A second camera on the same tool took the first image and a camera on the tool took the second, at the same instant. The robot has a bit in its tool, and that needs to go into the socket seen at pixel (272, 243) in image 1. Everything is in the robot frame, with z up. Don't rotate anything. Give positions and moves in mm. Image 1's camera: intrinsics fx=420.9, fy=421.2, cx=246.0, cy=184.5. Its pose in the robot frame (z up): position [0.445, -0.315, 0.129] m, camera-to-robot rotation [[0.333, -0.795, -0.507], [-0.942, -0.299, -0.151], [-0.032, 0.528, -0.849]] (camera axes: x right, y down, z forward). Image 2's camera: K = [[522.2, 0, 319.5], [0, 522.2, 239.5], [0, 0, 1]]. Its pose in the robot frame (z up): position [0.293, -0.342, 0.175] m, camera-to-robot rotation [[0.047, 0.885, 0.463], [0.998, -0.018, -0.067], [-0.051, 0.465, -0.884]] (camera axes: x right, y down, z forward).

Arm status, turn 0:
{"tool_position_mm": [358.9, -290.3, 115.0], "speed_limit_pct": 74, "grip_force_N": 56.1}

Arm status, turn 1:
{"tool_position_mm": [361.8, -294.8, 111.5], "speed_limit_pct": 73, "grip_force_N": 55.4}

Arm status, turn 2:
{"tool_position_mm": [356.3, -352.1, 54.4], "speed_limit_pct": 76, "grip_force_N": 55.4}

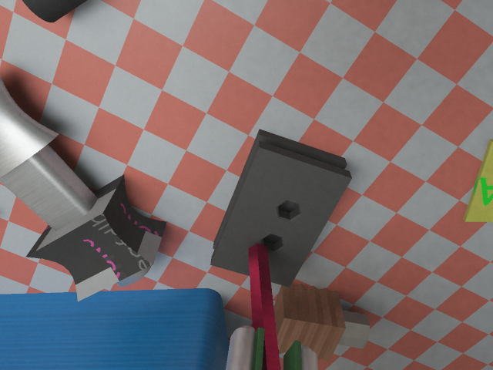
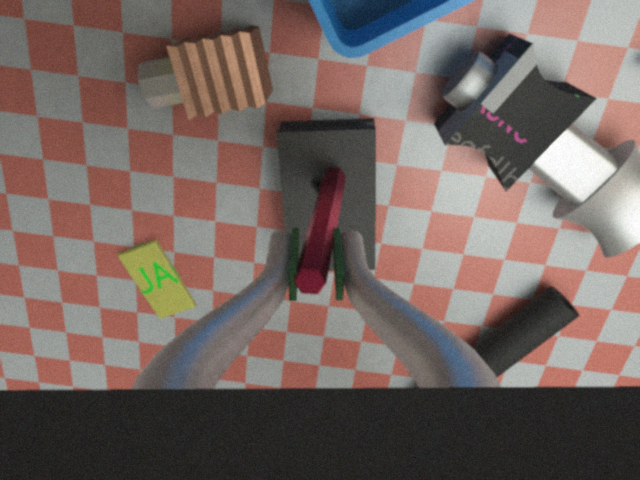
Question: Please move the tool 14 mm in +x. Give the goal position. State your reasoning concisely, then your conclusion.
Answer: Now at [356.3, -352.1, 54.4]
Move by [14.0, 0.0, 0.0]
x: 356.3 + 14.0 = 370.3
y: -352.1 + 0.0 = -352.1
z: 54.4 + 0.0 = 54.4
Answer: [370.3, -352.1, 54.4]

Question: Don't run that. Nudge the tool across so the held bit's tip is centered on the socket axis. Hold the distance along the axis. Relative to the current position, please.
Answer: [3.2, -4.3, 0.0]

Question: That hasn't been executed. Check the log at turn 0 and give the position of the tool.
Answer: [358.9, -290.3, 115.0]
